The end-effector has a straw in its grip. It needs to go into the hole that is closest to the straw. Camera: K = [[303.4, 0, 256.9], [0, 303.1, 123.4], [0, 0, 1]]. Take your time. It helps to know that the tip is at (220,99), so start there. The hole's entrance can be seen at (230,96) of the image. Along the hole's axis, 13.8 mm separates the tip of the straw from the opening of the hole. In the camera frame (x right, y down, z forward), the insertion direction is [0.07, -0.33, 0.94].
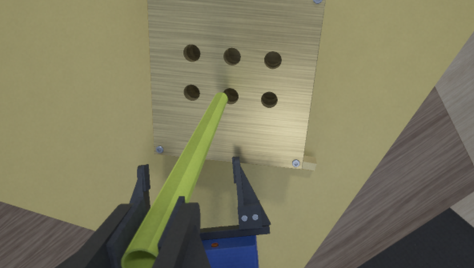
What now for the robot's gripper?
Tilt the straw's tail end 4° left, pivoting on its tip. Move the straw 4.5 mm right and 1.5 mm toward the bottom of the picture. Then guide it straight in.
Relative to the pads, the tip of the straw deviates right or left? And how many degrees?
0°
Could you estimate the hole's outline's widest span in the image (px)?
17
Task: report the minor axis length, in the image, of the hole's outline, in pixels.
16
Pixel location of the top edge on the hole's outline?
(230,88)
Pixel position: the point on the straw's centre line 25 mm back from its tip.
(216,109)
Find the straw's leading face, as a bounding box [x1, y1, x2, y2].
[214, 92, 227, 105]
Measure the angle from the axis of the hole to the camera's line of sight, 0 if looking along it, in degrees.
17
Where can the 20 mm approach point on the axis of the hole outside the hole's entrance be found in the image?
(225,103)
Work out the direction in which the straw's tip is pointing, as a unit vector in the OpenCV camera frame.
[0.01, -0.33, 0.94]
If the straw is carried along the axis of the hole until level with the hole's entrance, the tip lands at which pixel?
(224,94)
